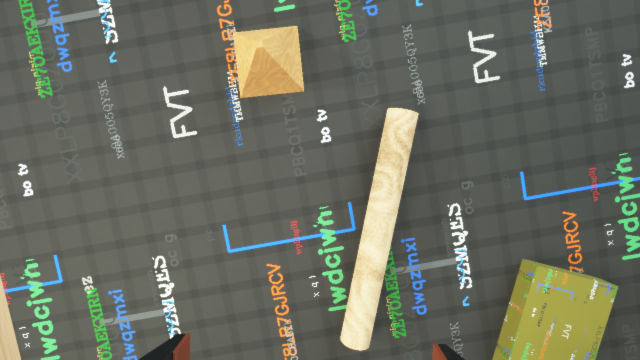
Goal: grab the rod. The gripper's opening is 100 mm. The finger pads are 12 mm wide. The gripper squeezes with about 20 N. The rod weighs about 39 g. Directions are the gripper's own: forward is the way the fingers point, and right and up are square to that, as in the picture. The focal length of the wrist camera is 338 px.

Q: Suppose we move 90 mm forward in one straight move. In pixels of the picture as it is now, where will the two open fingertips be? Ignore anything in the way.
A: (240, 272) and (388, 279)

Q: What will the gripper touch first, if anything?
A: Nothing

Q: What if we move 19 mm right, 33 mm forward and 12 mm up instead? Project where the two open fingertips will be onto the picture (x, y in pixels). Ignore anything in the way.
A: (252, 289) and (449, 297)

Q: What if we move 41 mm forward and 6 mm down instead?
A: (219, 315) and (406, 323)
